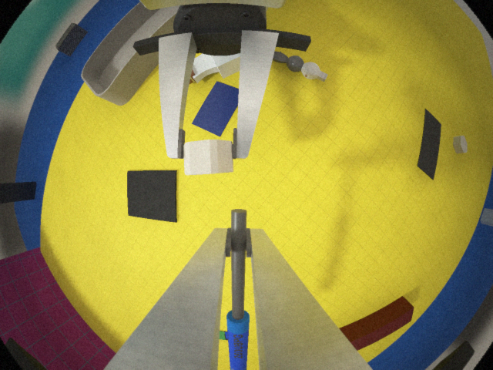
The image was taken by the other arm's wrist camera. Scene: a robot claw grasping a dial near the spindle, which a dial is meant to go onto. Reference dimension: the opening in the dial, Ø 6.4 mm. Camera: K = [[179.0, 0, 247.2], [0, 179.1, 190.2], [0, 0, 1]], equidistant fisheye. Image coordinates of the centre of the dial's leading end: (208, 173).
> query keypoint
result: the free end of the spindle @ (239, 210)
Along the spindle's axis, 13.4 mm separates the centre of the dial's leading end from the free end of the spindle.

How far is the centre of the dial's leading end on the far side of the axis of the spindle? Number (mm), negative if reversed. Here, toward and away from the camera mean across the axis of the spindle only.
24.7
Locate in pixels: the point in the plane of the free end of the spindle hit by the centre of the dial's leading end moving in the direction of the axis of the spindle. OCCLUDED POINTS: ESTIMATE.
(208, 199)
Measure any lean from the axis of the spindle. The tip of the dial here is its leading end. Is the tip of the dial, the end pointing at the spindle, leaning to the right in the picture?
Yes
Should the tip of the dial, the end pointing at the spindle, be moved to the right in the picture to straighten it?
No
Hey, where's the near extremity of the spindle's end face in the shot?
(239, 212)
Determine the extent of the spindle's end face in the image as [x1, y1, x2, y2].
[231, 208, 246, 212]
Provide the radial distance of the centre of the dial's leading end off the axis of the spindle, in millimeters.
28.2 mm
